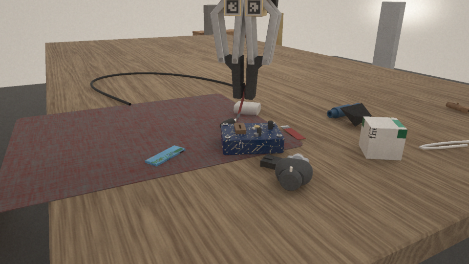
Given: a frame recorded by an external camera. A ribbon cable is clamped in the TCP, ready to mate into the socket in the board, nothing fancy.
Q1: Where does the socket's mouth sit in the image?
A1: (240,126)

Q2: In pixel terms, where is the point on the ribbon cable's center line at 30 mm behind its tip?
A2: (243,96)

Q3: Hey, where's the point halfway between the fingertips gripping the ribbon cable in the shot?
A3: (244,97)

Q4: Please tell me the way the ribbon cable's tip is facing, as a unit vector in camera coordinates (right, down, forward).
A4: [-0.24, 0.91, 0.35]

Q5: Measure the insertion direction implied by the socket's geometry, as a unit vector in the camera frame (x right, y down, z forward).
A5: [0.00, 0.93, 0.37]

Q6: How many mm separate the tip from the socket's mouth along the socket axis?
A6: 10.0 mm

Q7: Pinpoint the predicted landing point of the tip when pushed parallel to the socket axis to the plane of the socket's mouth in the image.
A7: (236,129)

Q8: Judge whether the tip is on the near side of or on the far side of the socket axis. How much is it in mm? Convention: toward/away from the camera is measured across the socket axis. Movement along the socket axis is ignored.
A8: Unclear from this view: somewhere between 14.0 mm to the near side and 0.0 mm. A closer look or another angle would help.

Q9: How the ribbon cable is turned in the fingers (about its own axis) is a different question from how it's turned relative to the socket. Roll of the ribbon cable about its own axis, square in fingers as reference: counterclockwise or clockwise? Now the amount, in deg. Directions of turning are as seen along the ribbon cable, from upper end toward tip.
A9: Hard to tell from this view: somewhere between 31 degrees clockwise and 15 degrees counterclockwise. A closer look or another angle would help.

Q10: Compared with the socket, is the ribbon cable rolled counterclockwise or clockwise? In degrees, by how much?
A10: Can't tell exactly from this view: somewhere between 47 degrees clockwise and 1 degree clockwise. I'd look again from closer, or from another side.
